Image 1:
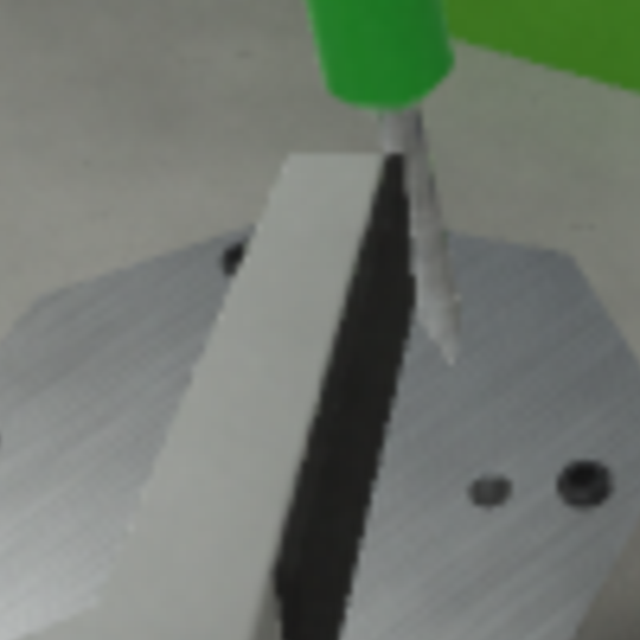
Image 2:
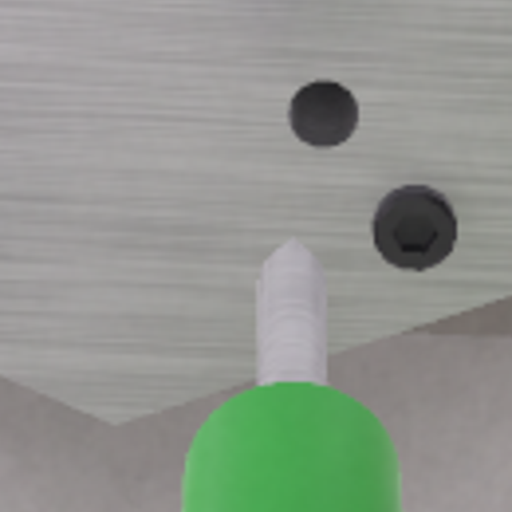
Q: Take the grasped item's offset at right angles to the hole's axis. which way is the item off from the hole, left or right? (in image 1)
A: left
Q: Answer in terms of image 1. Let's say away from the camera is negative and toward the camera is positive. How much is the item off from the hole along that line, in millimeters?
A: +1.7 mm
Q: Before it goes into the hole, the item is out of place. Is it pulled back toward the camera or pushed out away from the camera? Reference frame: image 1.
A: Pulled back
